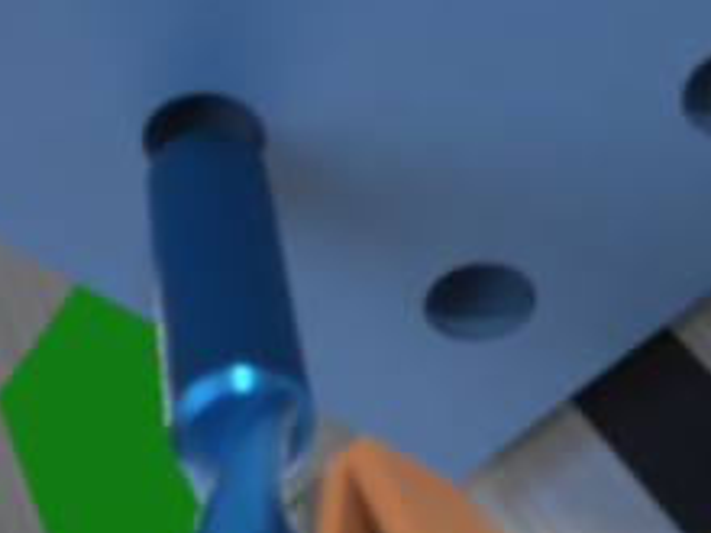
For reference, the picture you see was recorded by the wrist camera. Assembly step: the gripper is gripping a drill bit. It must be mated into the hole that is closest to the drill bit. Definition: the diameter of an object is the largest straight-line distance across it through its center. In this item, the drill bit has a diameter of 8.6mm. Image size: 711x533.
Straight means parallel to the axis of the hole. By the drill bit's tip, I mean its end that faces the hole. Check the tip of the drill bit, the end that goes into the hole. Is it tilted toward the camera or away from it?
Away from it
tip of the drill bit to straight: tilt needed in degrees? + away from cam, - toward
-14°
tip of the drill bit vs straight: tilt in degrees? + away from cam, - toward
+14°
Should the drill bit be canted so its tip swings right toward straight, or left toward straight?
Right
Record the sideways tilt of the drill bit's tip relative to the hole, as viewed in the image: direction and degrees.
Left, 3°
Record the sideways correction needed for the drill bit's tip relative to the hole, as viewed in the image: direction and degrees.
Right, 3°
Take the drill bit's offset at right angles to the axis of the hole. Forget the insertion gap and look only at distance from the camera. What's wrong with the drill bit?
Too far from the camera.
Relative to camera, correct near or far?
Near
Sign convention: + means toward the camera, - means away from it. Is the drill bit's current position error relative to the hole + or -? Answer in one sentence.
The error is -.
